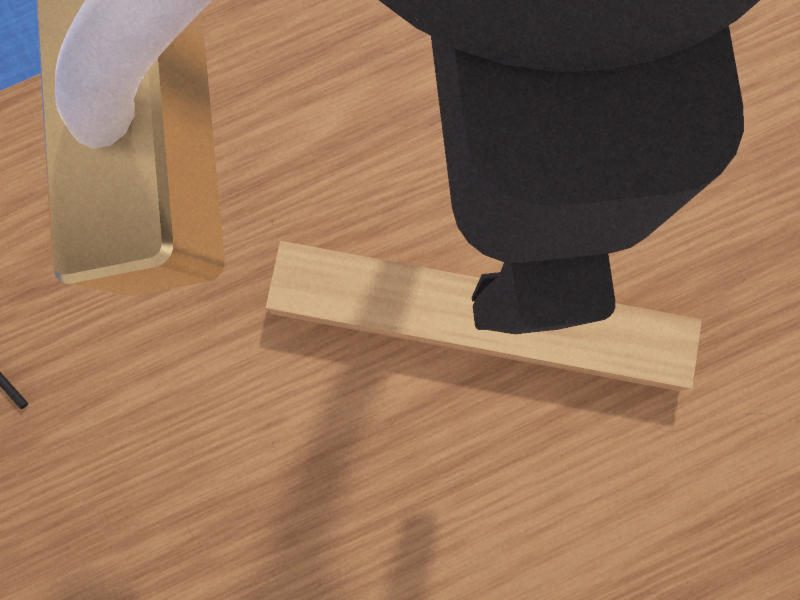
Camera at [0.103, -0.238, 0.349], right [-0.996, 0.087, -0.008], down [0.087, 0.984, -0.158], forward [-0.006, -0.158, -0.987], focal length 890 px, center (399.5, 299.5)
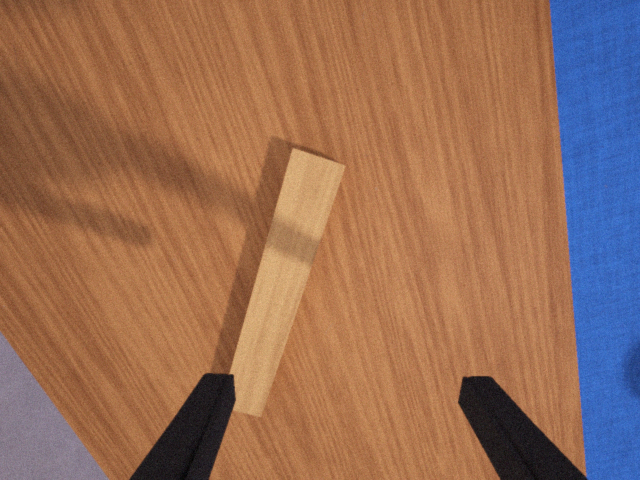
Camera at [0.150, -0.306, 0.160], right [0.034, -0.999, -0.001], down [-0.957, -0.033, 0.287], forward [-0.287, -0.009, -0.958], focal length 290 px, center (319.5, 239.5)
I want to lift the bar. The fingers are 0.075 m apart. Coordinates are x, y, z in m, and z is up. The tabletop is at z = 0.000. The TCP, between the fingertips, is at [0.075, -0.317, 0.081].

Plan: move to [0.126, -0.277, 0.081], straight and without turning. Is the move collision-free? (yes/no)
yes

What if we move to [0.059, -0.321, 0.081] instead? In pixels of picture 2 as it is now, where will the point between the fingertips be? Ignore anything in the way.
[353, 425]

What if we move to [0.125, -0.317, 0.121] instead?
[390, 325]
